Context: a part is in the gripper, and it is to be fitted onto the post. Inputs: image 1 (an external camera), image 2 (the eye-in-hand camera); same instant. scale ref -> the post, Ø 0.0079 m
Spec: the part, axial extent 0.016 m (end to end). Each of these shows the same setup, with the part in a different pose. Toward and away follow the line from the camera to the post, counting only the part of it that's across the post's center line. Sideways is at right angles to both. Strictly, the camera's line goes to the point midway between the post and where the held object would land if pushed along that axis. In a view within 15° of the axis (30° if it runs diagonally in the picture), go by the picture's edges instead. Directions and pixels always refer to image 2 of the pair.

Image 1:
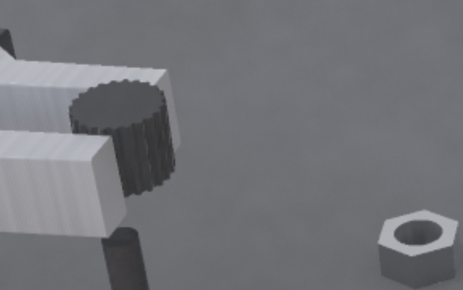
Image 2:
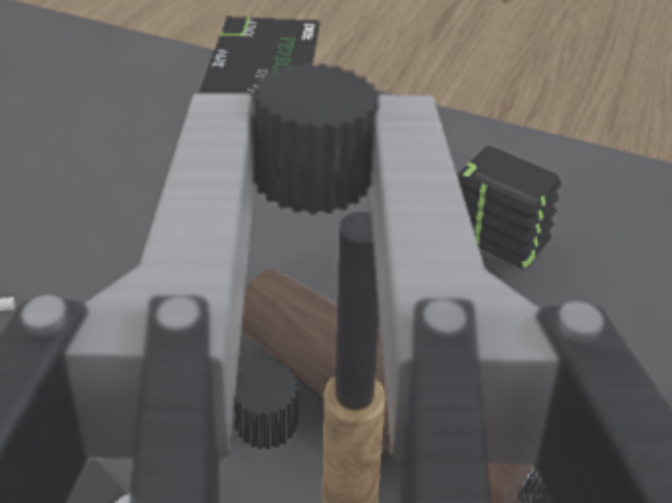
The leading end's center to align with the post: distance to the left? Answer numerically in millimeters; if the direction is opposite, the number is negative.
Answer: -9
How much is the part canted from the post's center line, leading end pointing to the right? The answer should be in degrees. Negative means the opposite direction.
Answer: -3

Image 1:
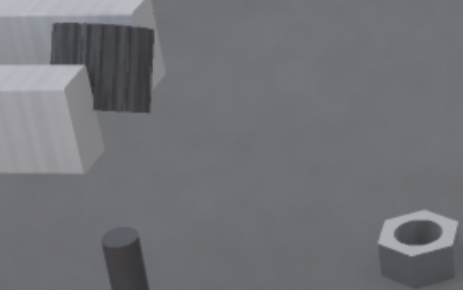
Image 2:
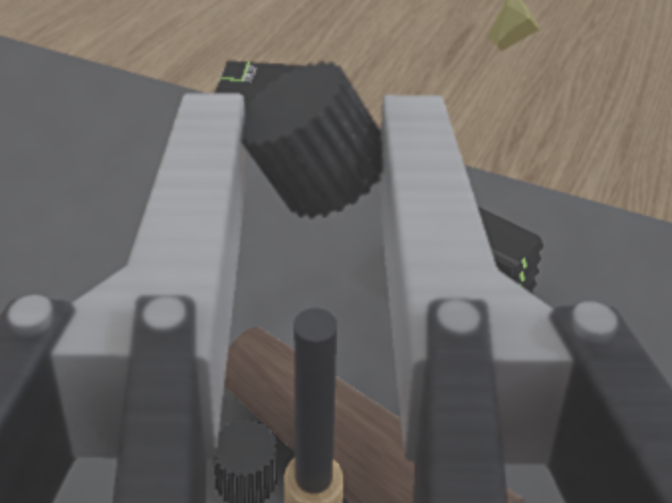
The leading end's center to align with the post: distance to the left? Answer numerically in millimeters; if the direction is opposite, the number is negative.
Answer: 3
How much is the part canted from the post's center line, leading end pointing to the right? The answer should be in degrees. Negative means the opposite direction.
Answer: 30
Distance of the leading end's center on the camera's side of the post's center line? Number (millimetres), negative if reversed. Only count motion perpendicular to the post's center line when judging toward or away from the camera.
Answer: -3

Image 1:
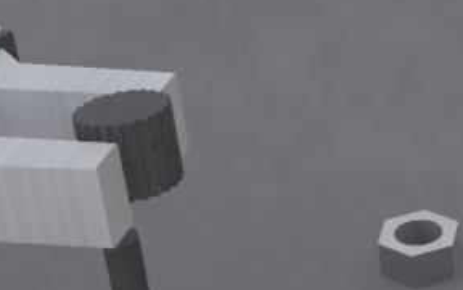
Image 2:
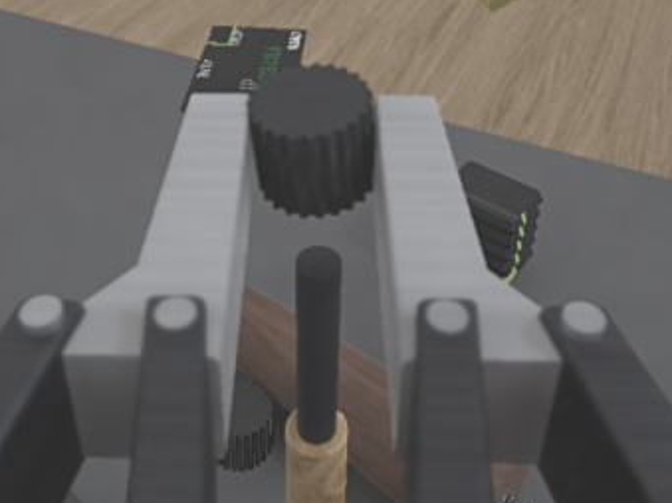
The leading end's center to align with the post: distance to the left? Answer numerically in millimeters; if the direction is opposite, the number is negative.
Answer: 0
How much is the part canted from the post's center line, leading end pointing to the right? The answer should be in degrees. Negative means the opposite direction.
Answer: 6
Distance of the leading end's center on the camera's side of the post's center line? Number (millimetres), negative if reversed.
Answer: -6

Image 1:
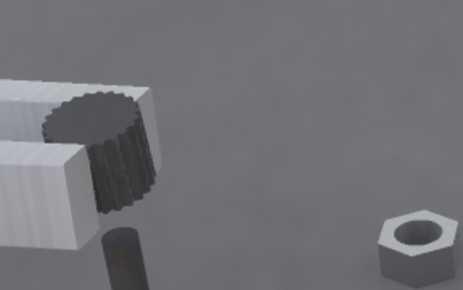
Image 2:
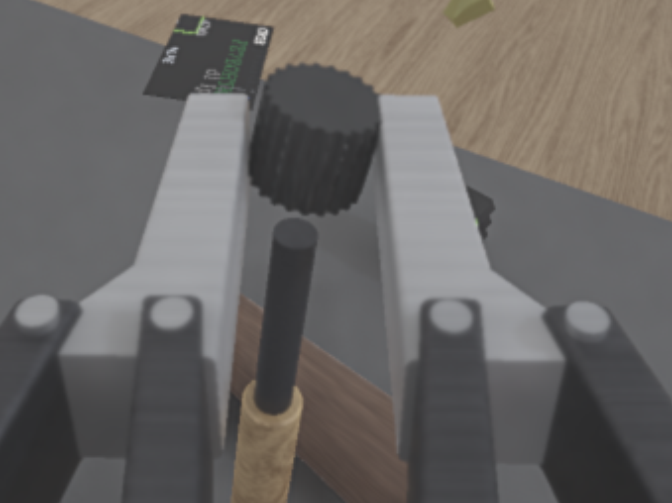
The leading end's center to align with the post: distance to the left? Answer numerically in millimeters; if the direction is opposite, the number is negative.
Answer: 0
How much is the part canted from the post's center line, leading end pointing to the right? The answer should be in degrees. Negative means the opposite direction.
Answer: -6
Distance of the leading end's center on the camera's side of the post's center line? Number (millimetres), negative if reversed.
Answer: 0

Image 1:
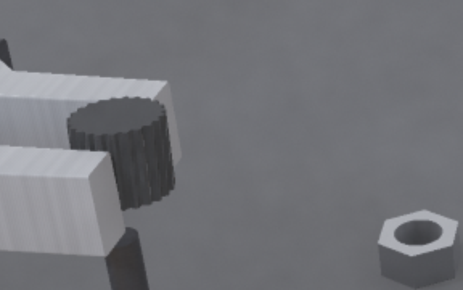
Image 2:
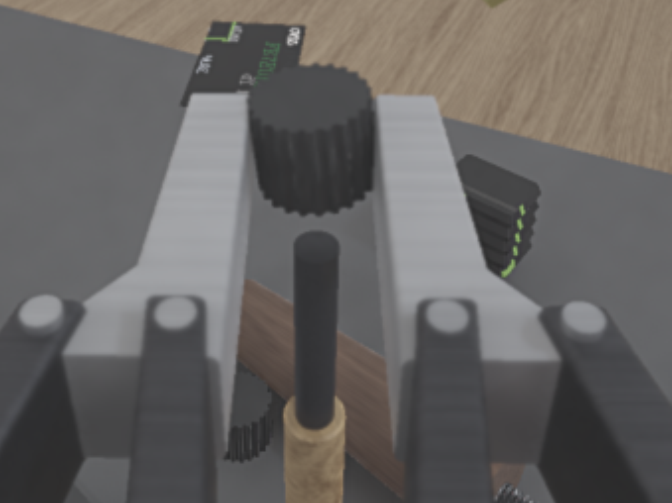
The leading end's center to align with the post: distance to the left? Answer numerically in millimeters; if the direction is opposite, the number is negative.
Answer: 0
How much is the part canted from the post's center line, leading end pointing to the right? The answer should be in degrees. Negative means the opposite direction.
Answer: 5
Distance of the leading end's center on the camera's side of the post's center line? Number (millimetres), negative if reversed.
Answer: -4

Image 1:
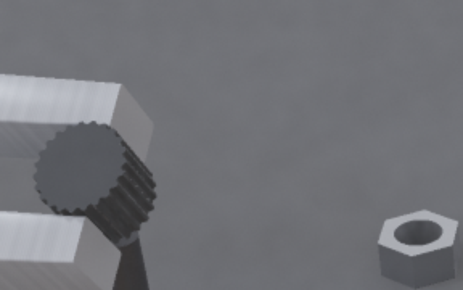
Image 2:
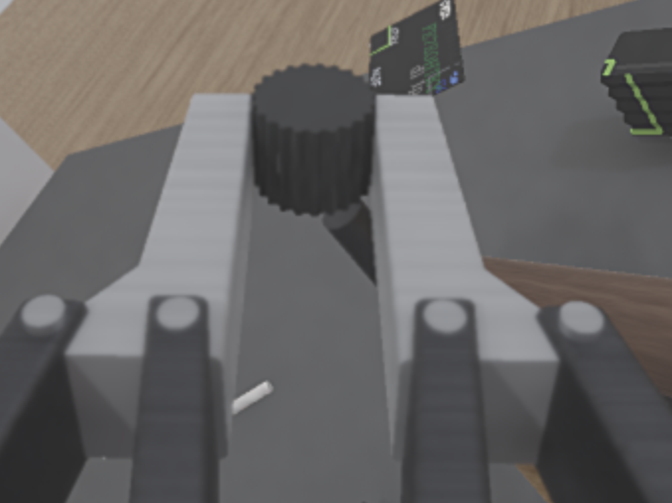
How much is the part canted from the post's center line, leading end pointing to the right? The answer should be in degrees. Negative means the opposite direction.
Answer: -30
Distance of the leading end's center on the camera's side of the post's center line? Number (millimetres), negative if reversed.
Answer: 0
